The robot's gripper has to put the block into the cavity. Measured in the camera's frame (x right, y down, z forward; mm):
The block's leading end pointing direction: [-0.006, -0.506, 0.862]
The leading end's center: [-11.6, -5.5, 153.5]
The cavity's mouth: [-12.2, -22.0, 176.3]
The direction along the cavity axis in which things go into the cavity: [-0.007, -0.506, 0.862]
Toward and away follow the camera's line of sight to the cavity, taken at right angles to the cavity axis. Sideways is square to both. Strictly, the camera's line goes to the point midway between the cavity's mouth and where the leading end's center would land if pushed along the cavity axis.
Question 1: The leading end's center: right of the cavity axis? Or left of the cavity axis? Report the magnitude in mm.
0.8 mm right
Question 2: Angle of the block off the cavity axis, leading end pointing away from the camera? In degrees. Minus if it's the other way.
0
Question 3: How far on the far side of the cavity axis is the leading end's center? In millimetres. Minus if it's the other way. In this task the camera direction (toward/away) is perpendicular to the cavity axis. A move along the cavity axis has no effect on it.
2.6
